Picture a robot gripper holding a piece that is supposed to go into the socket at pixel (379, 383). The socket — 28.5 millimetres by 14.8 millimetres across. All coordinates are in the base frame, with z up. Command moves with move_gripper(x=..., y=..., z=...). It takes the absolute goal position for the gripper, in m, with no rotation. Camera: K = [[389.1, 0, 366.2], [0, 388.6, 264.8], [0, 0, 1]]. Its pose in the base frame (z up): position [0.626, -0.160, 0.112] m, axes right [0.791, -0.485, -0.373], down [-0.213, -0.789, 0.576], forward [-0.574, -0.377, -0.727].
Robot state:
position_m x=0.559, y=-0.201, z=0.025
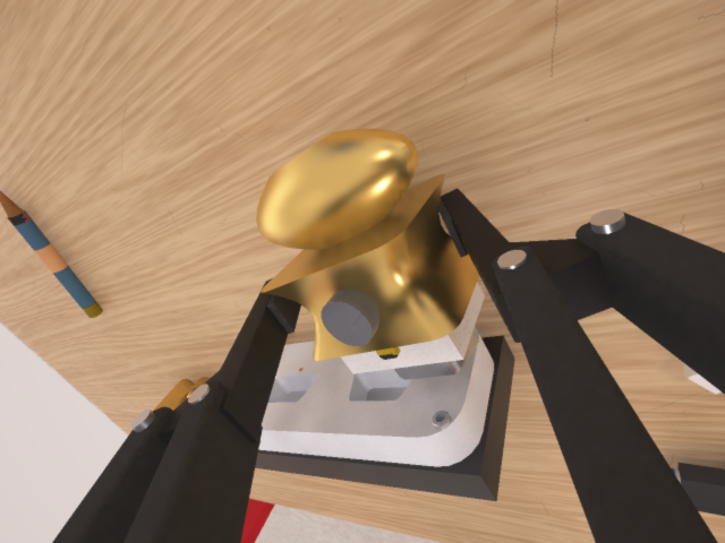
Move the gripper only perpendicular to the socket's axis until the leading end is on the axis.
move_gripper(x=0.533, y=-0.201, z=0.025)

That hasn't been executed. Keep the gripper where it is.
move_gripper(x=0.559, y=-0.201, z=0.025)
